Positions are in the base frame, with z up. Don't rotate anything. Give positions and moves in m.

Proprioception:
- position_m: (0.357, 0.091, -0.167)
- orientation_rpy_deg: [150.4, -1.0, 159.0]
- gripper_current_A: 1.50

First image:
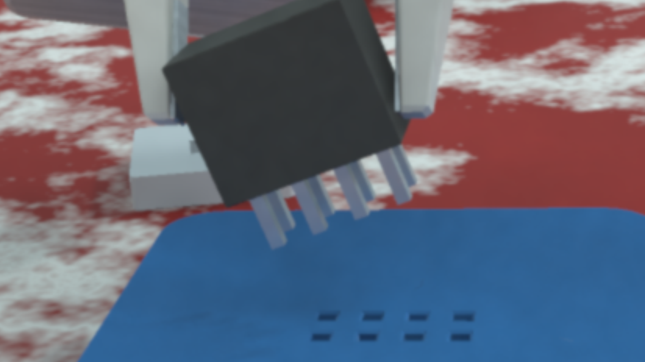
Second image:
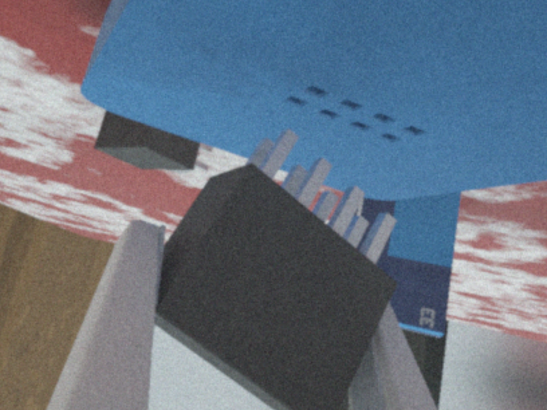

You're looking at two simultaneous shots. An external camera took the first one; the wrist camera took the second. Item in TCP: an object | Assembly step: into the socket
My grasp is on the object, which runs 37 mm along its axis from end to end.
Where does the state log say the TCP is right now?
(0.357, 0.091, -0.167)
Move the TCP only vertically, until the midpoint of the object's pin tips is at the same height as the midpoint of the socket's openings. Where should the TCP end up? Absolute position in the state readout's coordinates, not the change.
(0.357, 0.091, -0.184)
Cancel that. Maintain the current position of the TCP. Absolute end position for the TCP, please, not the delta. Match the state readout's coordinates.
(0.357, 0.091, -0.167)
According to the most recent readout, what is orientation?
[150.4, -1.0, 159.0]
